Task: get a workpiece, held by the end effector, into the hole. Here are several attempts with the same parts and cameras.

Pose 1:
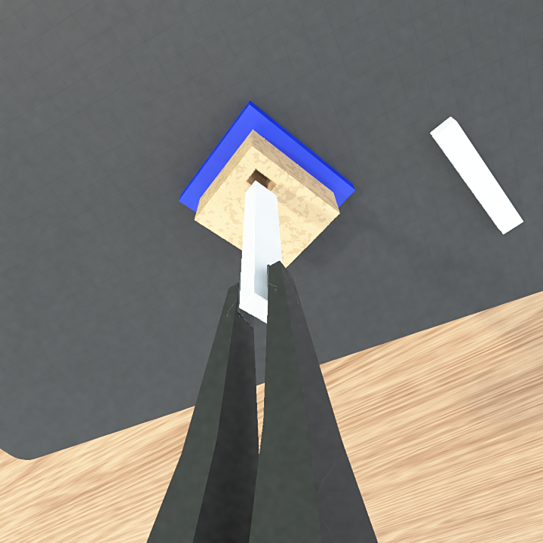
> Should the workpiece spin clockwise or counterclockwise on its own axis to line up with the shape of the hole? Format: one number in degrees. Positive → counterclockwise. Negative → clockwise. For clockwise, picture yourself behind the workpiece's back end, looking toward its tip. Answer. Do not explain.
0

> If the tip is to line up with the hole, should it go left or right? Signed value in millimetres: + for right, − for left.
+0.1

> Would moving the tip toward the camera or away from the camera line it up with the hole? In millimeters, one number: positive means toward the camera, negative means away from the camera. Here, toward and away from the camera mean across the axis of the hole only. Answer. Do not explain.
-0.1

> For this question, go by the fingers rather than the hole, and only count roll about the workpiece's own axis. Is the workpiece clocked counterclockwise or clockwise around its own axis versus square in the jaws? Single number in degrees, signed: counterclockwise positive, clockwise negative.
+19

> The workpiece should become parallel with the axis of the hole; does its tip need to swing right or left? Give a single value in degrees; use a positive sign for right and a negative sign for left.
0

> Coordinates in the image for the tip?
[261, 193]

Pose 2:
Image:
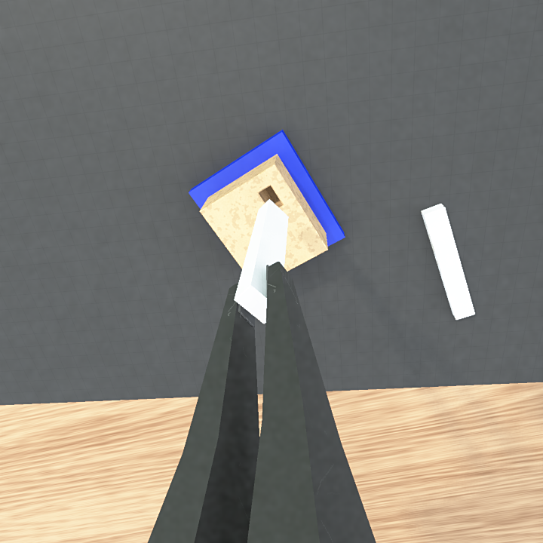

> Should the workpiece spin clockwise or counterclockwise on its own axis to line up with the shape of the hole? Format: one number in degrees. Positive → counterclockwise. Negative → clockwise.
-14

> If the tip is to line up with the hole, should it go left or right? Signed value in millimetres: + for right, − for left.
-2.3

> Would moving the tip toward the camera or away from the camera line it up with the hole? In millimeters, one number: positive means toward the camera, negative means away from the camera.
-2.5

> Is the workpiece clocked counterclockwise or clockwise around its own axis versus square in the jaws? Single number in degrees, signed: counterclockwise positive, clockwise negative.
+14

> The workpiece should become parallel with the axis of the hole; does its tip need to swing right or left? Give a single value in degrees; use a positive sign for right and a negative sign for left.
0

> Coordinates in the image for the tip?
[273, 213]

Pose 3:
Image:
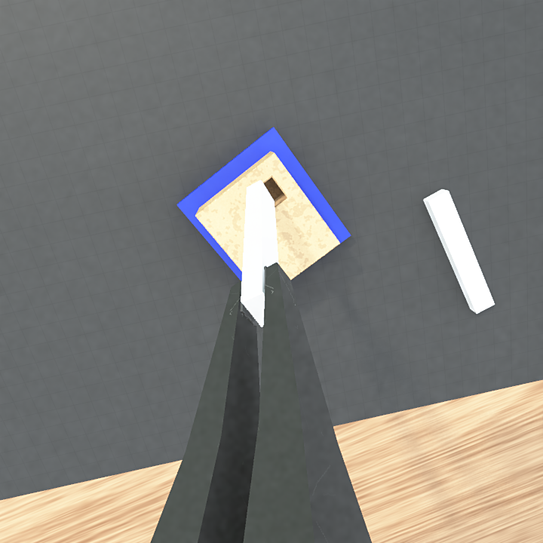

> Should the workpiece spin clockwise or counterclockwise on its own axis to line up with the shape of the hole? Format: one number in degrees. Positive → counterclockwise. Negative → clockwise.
+7

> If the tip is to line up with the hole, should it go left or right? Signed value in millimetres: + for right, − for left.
+5.8

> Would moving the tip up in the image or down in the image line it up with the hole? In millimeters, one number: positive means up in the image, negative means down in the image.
-0.6

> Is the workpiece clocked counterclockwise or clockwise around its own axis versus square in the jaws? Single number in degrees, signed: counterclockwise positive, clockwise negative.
-4

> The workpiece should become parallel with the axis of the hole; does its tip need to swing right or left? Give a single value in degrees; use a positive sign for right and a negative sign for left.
-3

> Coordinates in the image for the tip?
[260, 194]

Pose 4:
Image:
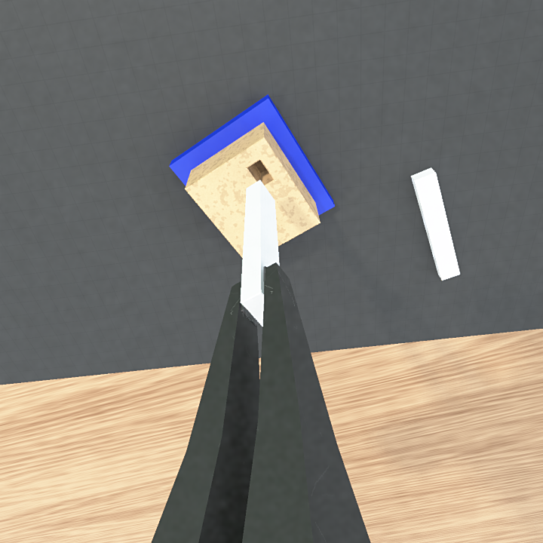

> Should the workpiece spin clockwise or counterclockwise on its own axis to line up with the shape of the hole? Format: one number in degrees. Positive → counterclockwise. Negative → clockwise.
0

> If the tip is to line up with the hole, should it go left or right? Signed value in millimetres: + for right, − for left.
0.0

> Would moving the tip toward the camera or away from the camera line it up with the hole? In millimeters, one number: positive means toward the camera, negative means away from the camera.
0.0

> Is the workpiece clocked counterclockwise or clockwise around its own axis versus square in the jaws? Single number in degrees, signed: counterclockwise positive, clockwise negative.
0

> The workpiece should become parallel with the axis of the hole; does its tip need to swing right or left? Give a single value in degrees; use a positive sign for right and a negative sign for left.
0

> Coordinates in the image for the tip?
[260, 194]
